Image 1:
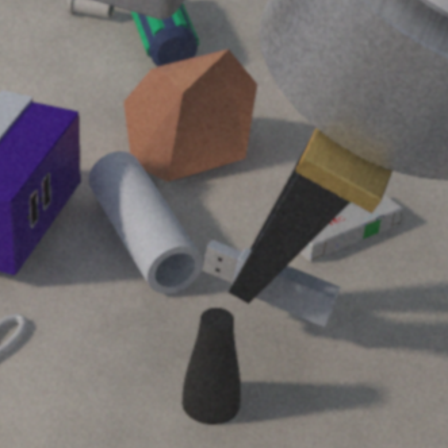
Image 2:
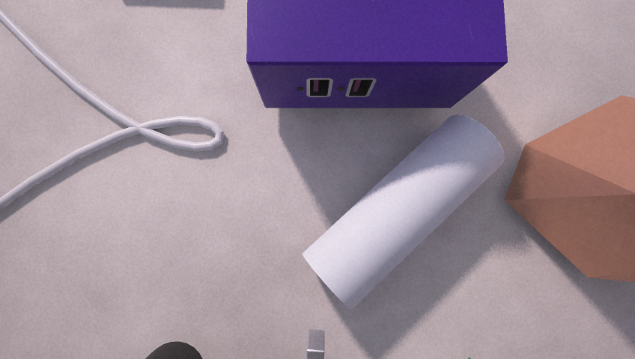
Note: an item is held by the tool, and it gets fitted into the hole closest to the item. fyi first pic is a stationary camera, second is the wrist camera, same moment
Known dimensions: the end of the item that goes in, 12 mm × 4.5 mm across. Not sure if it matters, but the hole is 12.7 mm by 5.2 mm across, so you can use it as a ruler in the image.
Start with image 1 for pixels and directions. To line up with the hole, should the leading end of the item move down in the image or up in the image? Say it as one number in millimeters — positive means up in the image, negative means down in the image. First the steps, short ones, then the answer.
Tip at (206, 254), hole at (33, 208)
Gap along the axis ≈ 68.0 mm
Pushed straight in, it lands at (32, 212)
Its miss has a component of 3.8 px down in the image
Scale that way ≈ 2.68 px/mm
Offset = 3.8 / 2.68 = 1.4 mm
So: 1.4

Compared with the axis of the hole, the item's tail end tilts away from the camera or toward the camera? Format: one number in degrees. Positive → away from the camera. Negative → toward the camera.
1

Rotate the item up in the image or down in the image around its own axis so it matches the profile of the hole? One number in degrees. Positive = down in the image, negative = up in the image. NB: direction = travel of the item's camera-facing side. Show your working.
Across its tip, its midline runs from (204, 266) to (209, 242)
Matched to the hole, that would run from (203, 267) to (209, 242)
So it's rolled about 2° down in the image
So: -2

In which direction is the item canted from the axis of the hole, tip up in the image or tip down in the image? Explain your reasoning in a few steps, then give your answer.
Tip at (206, 254)
30 mm back along its center line: (285, 287)
If it were straight, that would be at (289, 275)
The difference has a component of 13.0 px down in the image
At about 2.87 px/mm, that's 13.0 / 2.87 = 4.5 mm
Its tail end leans asin(4.5 / 30) = 9° that way, so its tip points up in the image
So: Up

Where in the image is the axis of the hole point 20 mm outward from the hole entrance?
(83, 220)

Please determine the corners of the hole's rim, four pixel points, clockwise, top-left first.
(36, 191), (37, 218), (31, 226), (30, 199)

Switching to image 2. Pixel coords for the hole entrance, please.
(319, 88)

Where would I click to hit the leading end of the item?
(316, 339)

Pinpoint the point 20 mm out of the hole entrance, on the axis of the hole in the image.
(319, 158)

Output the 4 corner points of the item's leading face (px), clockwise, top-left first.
(308, 328), (324, 329), (324, 351), (306, 349)

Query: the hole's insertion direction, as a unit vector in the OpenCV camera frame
[-0.01, -0.99, 0.11]

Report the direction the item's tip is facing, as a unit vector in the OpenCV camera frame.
[0.07, -1.00, -0.02]

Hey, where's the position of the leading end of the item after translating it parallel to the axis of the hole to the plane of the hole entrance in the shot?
(314, 89)
